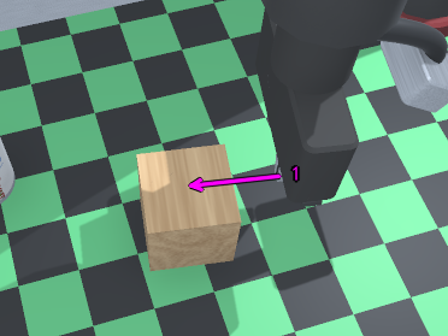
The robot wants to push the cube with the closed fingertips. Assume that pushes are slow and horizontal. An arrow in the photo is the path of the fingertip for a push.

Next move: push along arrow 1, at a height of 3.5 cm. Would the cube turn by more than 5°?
Yes.

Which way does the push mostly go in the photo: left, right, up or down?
left

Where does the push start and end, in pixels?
From (278, 176) to (191, 185)
